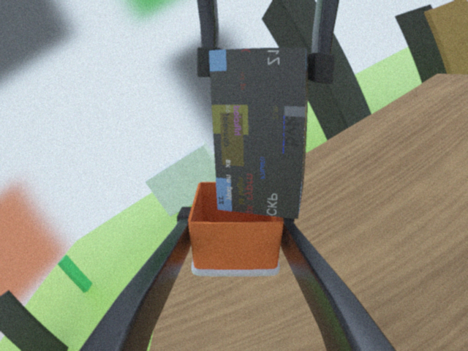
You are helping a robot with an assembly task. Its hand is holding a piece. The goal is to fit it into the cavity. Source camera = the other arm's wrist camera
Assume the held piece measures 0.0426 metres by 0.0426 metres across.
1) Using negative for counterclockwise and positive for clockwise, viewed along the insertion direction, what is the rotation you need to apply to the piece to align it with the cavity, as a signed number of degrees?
-17°
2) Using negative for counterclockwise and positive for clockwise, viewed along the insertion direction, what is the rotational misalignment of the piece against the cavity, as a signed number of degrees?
+17°
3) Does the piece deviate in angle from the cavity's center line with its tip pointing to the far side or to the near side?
near side
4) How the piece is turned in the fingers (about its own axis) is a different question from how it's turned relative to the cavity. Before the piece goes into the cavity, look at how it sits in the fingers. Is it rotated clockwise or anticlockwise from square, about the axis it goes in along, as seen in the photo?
It's rotated clockwise from square.
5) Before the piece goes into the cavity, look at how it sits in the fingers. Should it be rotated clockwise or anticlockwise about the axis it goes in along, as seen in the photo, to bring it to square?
It should be rotated anticlockwise.
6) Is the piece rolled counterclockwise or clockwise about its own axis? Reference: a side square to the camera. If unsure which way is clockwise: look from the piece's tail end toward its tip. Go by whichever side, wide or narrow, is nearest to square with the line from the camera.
clockwise
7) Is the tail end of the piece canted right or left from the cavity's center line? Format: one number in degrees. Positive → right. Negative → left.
-2
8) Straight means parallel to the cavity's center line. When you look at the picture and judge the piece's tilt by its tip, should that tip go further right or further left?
The tip should go further left.
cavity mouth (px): [235, 199]
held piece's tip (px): [264, 196]
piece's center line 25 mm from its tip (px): [265, 155]
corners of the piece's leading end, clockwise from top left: [240, 179], [303, 184], [298, 219], [217, 209]
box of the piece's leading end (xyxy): [217, 179, 303, 219]
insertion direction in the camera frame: [0.00, 0.91, 0.41]
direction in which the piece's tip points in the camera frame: [0.03, 0.93, 0.38]
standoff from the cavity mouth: 2.2 mm
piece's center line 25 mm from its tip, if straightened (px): [267, 155]
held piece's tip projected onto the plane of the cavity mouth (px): [264, 199]
